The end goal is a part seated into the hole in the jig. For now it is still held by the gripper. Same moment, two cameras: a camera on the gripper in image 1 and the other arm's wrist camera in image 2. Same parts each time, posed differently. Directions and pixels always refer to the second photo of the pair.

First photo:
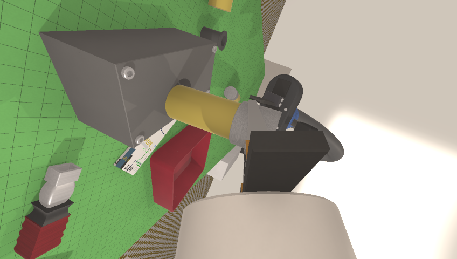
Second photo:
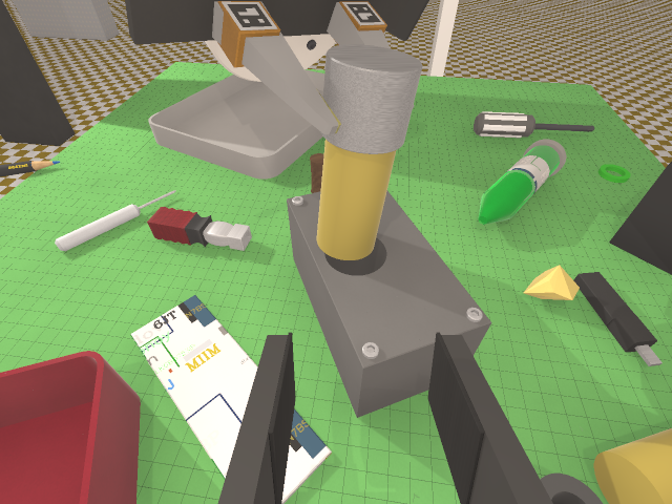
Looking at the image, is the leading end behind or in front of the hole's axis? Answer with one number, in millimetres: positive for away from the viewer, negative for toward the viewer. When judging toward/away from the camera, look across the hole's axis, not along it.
6
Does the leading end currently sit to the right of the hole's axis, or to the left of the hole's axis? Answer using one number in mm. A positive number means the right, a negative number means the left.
-5
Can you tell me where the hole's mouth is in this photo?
(355, 252)
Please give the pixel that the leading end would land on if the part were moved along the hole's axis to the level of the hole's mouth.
(345, 243)

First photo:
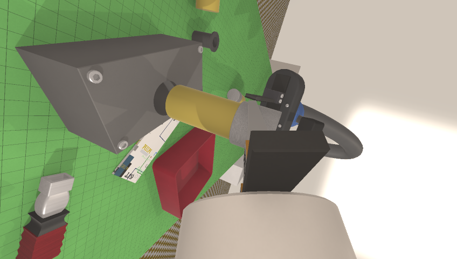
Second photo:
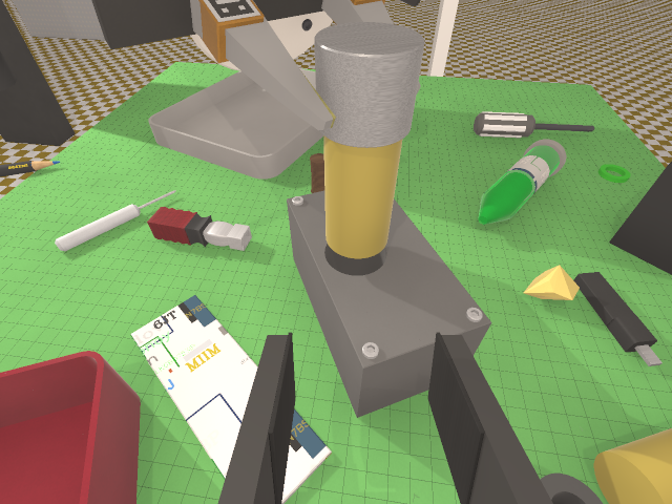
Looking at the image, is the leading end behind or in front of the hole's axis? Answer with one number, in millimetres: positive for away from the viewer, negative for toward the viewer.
0
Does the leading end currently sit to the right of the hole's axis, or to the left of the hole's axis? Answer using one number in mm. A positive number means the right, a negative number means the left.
0
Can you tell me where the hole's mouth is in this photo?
(355, 252)
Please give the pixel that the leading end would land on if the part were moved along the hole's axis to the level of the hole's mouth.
(355, 252)

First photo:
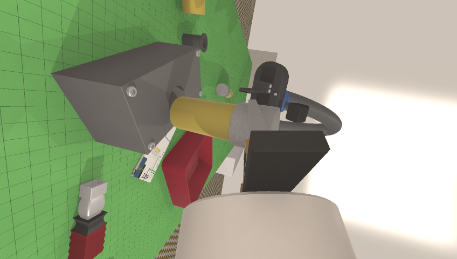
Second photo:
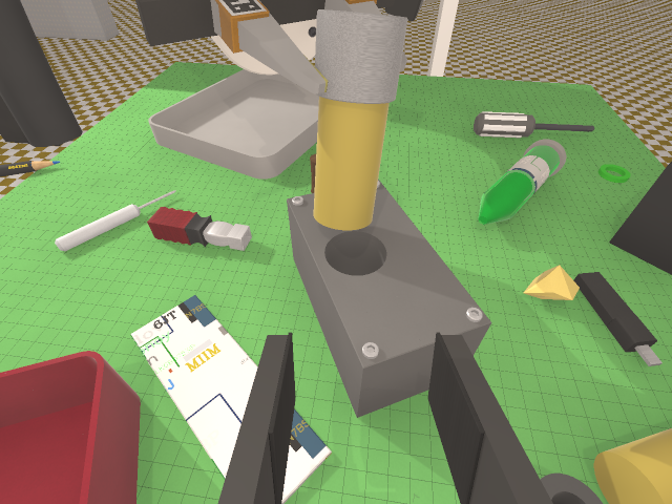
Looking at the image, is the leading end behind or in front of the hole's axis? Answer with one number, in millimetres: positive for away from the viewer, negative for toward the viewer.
13
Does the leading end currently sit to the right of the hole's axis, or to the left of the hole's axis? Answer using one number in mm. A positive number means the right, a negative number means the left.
-7
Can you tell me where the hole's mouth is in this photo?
(355, 252)
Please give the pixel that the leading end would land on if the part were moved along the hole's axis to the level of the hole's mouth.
(342, 233)

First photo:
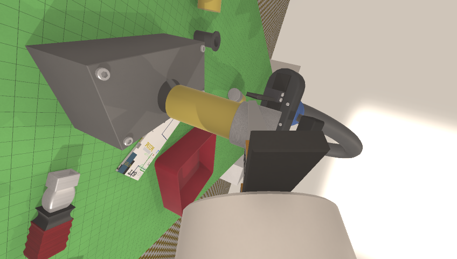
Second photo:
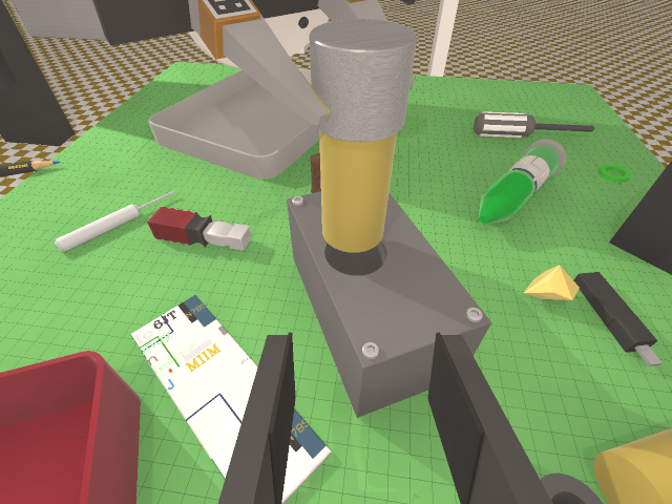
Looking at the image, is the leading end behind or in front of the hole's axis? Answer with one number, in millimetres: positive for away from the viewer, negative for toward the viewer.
4
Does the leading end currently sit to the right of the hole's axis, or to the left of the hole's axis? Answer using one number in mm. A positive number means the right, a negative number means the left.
-2
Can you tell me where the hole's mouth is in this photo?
(355, 252)
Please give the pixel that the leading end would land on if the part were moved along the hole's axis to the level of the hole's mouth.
(351, 246)

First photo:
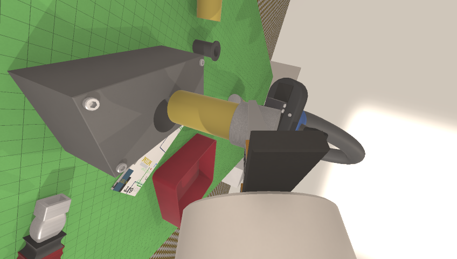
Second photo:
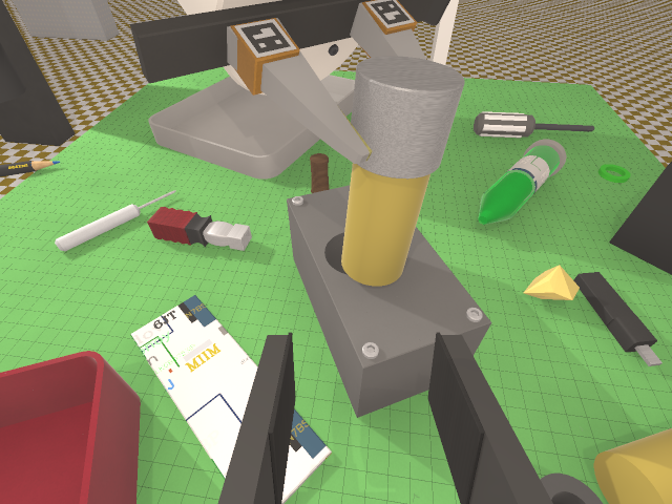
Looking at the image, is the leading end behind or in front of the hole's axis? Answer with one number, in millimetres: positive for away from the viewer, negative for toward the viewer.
-9
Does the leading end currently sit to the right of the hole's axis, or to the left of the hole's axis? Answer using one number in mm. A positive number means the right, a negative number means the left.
9
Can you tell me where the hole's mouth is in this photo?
(355, 252)
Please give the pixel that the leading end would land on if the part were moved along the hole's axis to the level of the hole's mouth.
(371, 267)
